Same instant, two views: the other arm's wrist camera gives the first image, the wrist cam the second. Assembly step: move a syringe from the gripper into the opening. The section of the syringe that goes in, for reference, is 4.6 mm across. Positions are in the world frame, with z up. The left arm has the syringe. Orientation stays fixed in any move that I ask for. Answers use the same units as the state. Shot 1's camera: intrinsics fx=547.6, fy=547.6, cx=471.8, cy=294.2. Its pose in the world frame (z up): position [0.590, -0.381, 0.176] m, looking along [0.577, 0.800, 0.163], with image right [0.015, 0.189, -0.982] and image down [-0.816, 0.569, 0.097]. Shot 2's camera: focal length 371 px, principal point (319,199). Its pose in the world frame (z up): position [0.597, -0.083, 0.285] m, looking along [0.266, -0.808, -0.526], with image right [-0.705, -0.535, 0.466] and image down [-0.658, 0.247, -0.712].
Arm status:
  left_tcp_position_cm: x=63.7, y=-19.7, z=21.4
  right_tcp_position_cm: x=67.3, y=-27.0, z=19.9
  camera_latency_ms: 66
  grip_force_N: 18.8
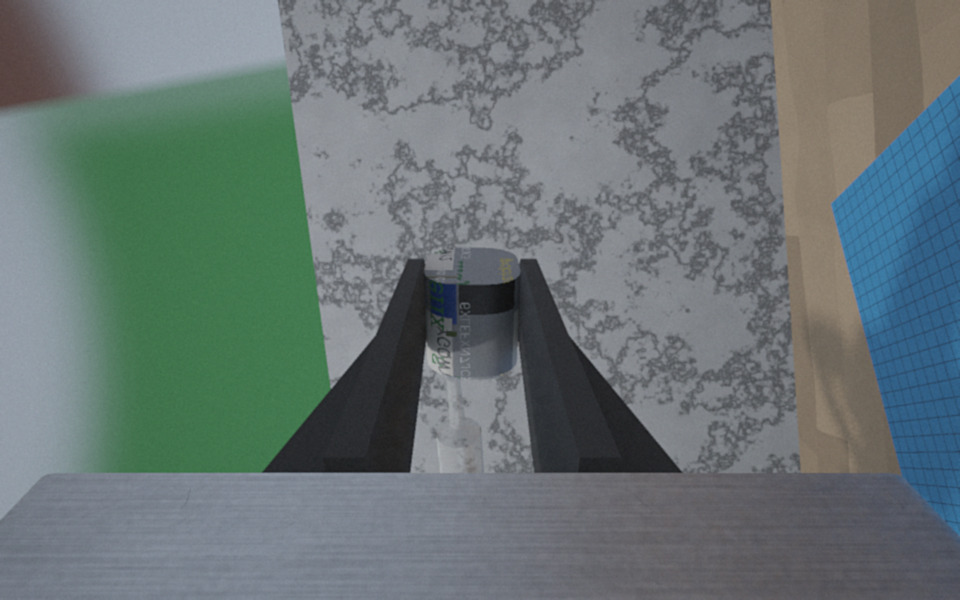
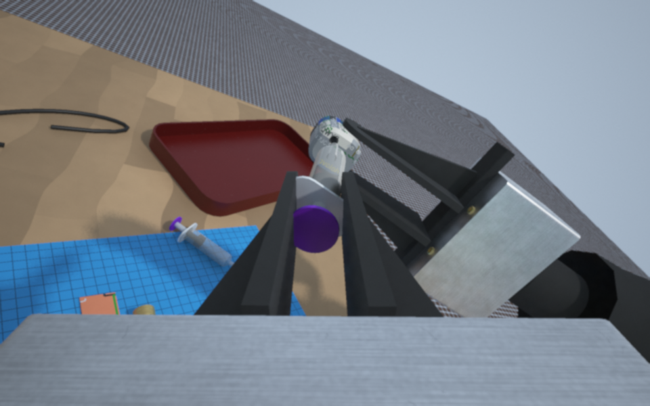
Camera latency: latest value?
66 ms
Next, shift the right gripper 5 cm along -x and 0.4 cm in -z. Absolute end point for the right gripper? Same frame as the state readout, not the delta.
x=62.3, y=-27.0, z=19.5
